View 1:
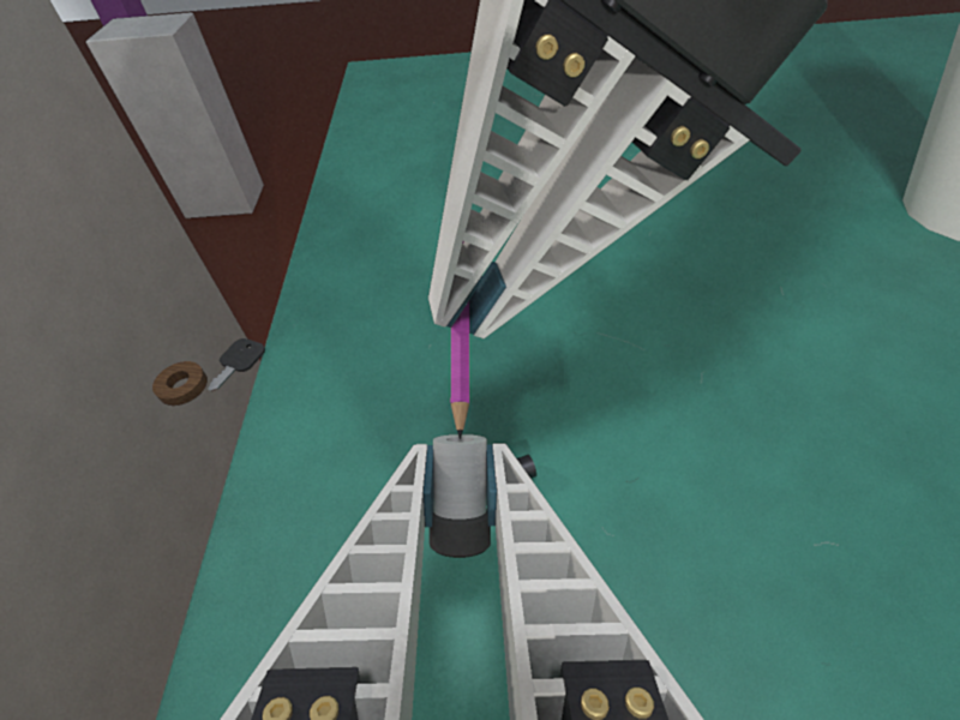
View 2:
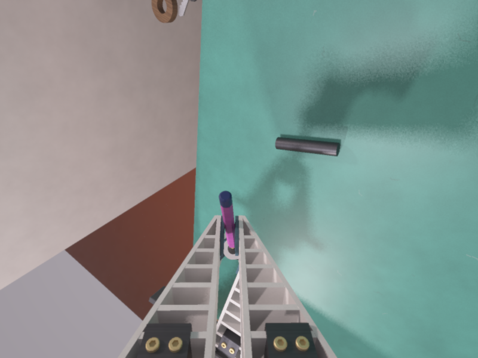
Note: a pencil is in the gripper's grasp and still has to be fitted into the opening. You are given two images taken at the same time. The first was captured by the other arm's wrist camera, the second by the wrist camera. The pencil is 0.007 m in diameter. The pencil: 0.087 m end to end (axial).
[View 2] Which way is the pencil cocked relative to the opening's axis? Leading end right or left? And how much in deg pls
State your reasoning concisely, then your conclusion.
Leading end at (232, 248)
50 mm back along its center line: (229, 223)
If it were straight, that would be at (214, 249)
The difference has a component of 13.2 px right
At about 1.51 px/mm, that's 13.2 / 1.51 = 8.7 mm
Its rear end leans asin(8.7 / 50) = 10° that way, so its leading end points left
Answer: Left, 10°

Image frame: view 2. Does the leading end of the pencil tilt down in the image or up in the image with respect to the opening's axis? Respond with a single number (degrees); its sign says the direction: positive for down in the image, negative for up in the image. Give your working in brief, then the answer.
Leading end at (232, 248)
50 mm back along its center line: (229, 223)
If it were straight, that would be at (214, 249)
The difference has a component of 25.9 px up in the image
At about 1.6 px/mm, that's 25.9 / 1.6 = 16.2 mm
Its rear end leans asin(16.2 / 50) = 19° that way, so its leading end points down in the image
Answer: 19
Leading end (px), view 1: (460, 438)
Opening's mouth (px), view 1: (459, 439)
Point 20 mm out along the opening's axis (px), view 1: (459, 377)
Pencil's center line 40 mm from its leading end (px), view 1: (460, 325)
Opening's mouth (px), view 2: (232, 248)
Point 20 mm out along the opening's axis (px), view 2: (226, 248)
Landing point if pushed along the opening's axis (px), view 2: (232, 248)
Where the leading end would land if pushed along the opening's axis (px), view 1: (460, 439)

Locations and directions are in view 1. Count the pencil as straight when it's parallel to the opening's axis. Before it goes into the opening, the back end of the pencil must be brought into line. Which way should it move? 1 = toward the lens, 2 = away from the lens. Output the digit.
1
